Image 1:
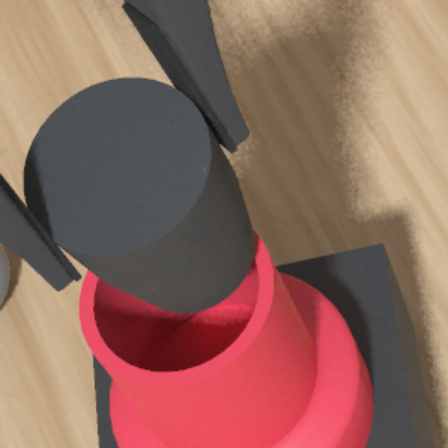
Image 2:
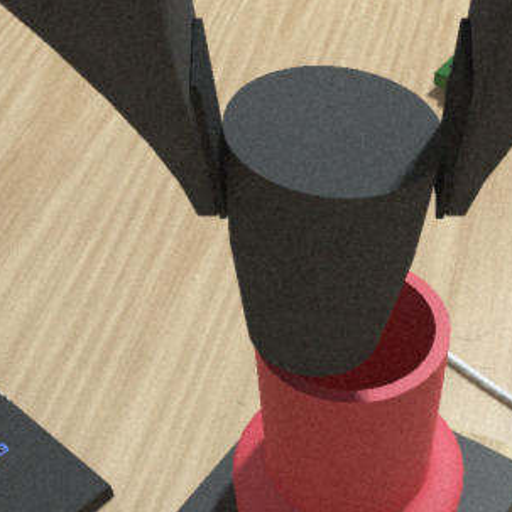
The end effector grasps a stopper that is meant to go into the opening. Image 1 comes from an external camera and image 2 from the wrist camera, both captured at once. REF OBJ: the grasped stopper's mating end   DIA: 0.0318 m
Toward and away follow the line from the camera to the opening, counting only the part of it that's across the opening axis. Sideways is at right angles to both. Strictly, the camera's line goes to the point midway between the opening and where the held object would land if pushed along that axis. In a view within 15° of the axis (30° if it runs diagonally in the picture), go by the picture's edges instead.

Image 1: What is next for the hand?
Swing the stopper's tail end 5° right and 2° farther from the camera, pivoting on its leading end. Move the stopper 7 mm left and 4 mm closer to the camera. Then push it straight in.
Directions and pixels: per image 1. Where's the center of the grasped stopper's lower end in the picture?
(192, 251)
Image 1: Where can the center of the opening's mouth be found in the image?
(176, 292)
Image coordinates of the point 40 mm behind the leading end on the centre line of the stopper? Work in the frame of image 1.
(122, 171)
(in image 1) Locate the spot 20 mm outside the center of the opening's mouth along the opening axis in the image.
(148, 248)
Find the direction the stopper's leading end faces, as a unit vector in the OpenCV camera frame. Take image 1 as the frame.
[0.13, 0.44, 0.89]
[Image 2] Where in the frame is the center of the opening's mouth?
(351, 325)
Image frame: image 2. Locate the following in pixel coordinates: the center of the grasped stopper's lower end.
(313, 326)
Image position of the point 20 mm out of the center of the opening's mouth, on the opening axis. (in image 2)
(353, 247)
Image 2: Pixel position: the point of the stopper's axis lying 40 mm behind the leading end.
(332, 144)
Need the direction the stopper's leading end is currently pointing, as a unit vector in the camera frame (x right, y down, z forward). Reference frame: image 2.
[-0.09, 0.60, 0.80]
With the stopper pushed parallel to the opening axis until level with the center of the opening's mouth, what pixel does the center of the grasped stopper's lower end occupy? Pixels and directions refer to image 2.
(313, 336)
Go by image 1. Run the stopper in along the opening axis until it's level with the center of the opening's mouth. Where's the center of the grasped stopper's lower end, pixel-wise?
(196, 258)
